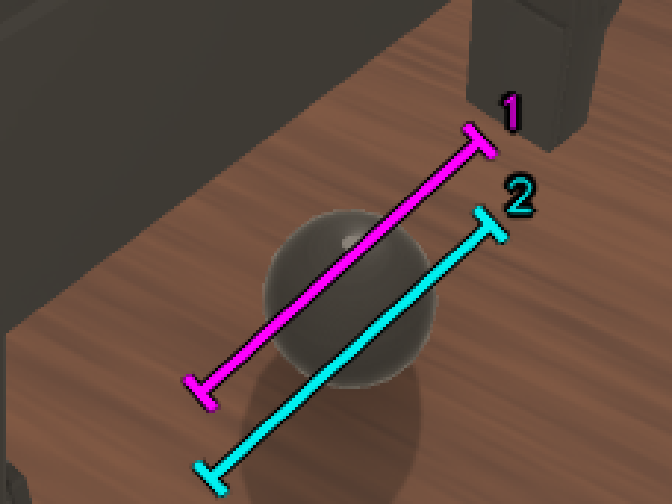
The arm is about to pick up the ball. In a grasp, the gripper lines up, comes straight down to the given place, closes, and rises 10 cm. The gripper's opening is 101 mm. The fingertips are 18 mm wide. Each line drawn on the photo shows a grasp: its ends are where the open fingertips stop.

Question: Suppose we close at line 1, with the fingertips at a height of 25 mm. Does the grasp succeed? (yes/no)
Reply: yes
